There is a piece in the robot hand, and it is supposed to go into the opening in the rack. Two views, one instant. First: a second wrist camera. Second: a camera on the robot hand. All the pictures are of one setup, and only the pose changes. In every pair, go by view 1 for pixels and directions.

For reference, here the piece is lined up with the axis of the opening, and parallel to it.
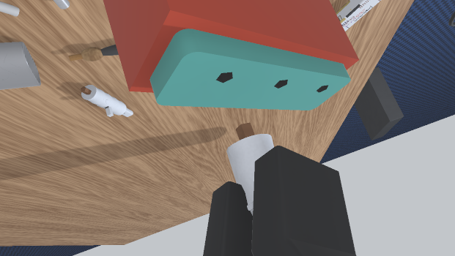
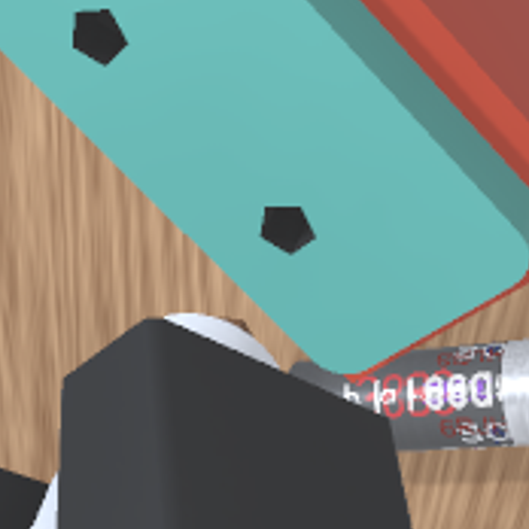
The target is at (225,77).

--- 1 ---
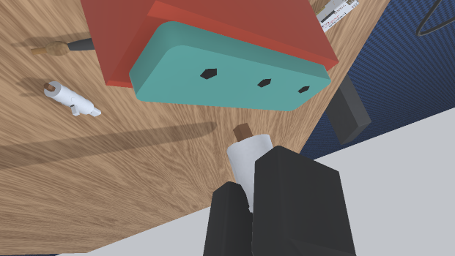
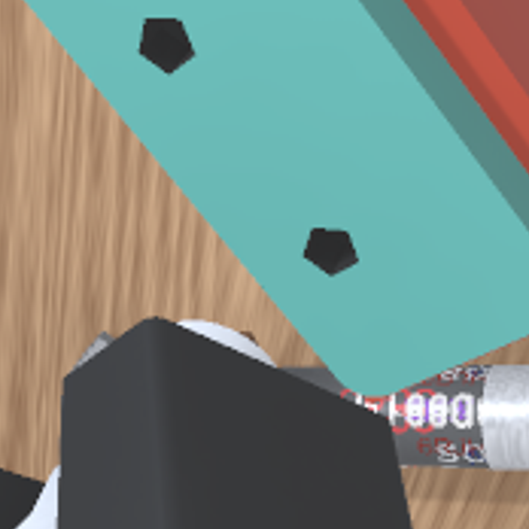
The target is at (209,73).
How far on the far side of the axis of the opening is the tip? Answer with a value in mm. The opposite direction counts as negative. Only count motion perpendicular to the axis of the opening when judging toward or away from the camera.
+1
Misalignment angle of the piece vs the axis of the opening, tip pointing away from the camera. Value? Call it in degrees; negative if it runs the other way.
-1.7
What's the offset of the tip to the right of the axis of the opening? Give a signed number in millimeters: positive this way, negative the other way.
+3
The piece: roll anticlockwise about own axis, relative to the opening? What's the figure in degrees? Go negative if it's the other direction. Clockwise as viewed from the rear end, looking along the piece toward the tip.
+5.8

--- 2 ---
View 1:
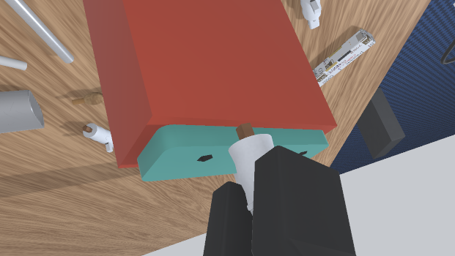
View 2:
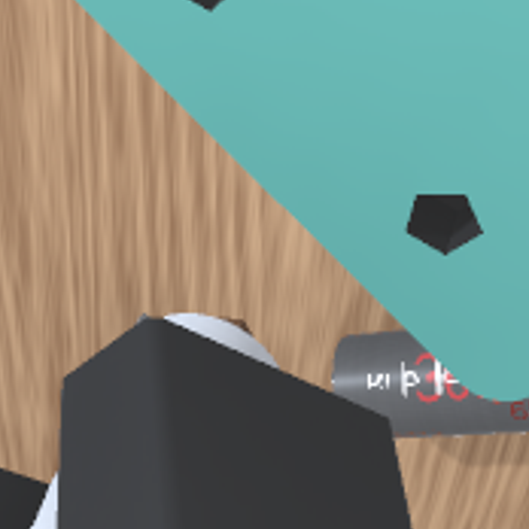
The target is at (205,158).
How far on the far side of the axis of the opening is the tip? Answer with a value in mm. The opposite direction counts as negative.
-16
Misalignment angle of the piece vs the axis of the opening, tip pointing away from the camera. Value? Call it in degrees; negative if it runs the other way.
-2.5
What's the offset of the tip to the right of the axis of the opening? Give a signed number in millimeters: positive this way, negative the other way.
+14
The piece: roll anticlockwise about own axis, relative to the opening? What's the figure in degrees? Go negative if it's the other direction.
+0.7

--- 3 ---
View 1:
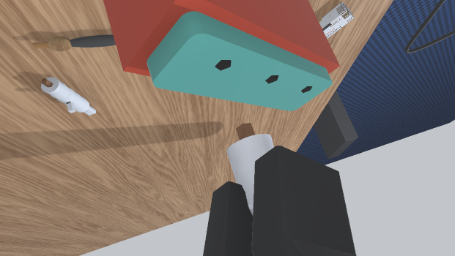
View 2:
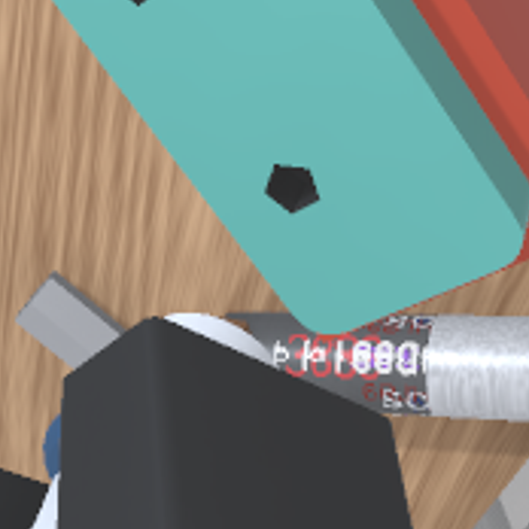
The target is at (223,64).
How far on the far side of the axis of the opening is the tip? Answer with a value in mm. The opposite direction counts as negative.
-1
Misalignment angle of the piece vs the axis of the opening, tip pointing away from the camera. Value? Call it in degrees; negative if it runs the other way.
0.0
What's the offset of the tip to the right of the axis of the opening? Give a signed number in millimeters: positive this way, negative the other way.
-1
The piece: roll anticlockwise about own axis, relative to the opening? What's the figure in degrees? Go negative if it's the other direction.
-0.5

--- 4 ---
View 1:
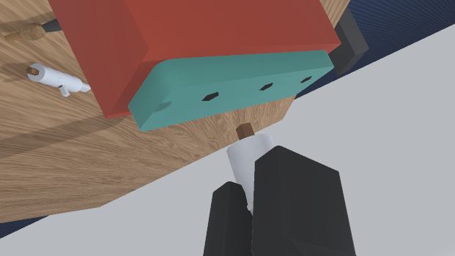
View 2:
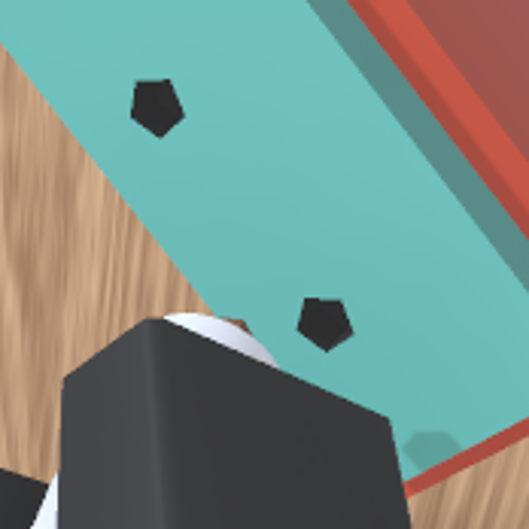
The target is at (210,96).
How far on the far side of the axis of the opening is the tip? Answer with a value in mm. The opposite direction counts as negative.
+2
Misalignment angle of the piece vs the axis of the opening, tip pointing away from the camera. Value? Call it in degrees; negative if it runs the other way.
+12.2
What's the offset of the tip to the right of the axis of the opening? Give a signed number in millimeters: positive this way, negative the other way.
+5
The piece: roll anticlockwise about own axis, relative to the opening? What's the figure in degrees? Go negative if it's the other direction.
0.0
